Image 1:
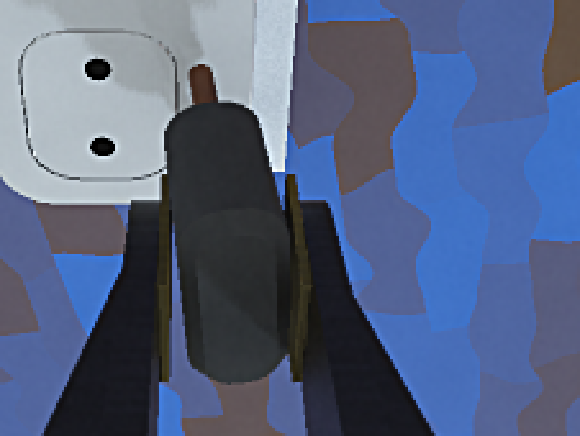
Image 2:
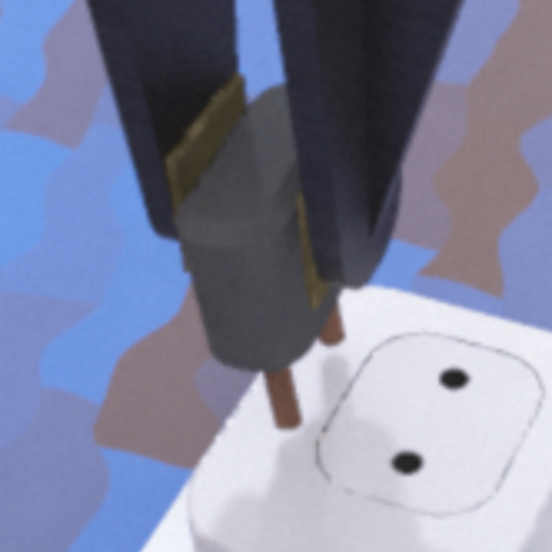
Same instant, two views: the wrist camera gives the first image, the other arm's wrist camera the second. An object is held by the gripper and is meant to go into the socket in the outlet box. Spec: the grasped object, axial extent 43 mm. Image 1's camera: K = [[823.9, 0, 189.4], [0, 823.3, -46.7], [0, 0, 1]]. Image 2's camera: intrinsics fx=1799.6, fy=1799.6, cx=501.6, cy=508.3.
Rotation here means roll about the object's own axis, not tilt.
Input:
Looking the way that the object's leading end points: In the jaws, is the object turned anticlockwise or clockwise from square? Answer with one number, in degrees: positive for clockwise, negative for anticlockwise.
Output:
-4

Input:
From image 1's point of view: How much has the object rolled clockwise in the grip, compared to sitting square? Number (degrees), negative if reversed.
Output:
-4

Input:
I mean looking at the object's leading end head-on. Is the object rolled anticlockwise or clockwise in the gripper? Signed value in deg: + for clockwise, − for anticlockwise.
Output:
4
